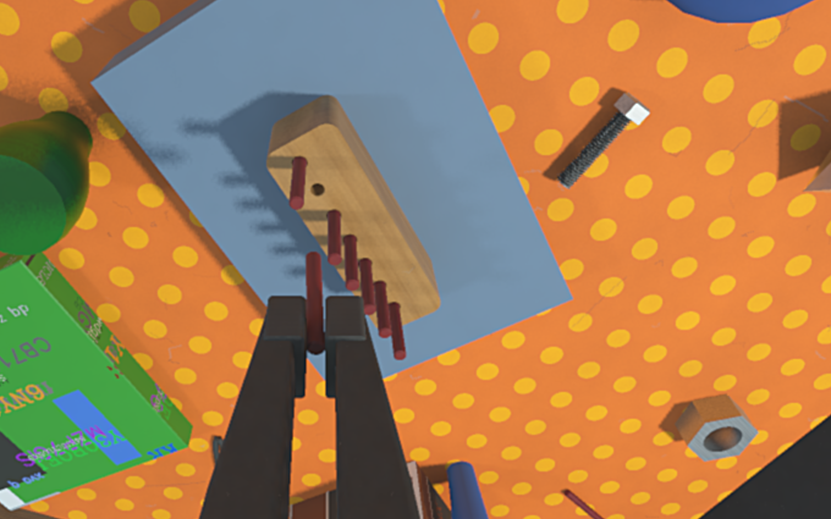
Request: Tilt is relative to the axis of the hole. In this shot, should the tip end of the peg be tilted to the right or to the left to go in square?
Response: It should be tilted to the right.

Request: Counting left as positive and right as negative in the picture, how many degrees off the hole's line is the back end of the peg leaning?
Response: -2°

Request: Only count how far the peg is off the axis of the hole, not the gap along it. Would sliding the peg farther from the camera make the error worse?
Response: Yes

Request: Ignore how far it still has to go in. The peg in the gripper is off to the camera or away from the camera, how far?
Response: Away from the camera, 1 mm.

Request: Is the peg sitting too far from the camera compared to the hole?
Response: Yes
